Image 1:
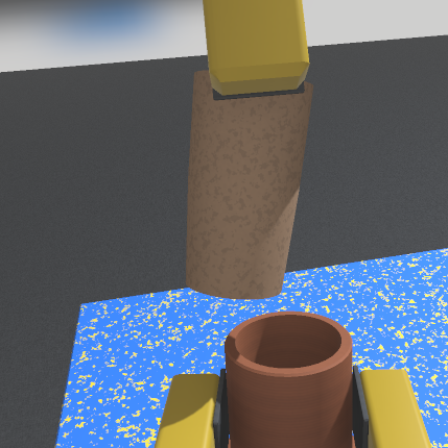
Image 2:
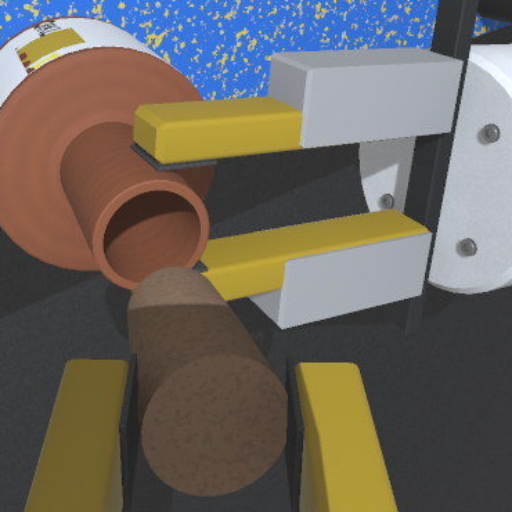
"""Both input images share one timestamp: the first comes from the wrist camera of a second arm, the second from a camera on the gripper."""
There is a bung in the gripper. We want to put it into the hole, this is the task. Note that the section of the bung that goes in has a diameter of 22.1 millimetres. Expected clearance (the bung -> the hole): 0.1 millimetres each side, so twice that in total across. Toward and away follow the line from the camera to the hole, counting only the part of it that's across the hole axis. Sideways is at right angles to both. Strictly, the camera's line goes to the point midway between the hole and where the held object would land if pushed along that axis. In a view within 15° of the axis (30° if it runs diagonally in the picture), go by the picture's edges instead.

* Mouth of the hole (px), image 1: [288, 339]
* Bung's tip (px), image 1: [234, 285]
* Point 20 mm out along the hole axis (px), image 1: [285, 248]
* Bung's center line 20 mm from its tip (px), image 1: [243, 187]
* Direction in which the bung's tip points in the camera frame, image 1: [-0.10, 0.99, 0.08]
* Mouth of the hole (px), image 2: [153, 237]
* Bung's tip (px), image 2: [173, 311]
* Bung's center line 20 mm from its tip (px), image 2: [191, 358]
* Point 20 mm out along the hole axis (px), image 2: [182, 283]
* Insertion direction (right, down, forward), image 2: [-0.34, -0.29, 0.90]
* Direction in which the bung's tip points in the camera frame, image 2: [-0.19, -0.16, 0.97]
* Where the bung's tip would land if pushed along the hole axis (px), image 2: [156, 280]
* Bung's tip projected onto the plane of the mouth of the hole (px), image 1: [237, 343]

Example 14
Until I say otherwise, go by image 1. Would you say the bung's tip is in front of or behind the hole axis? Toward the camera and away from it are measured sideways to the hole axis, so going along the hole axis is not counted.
In front

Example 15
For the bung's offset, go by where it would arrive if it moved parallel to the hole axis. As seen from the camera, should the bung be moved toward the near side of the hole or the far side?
far

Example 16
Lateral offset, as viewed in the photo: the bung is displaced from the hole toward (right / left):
Left

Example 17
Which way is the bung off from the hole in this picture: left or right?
left

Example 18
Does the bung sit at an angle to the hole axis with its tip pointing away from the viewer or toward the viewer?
Toward

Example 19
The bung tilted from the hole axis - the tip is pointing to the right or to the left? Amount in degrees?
8° left

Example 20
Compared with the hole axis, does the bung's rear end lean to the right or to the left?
Right

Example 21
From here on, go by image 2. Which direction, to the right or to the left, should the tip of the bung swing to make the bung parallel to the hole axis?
Left

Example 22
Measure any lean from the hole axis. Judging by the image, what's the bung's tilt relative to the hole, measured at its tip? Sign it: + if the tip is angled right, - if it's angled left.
4°
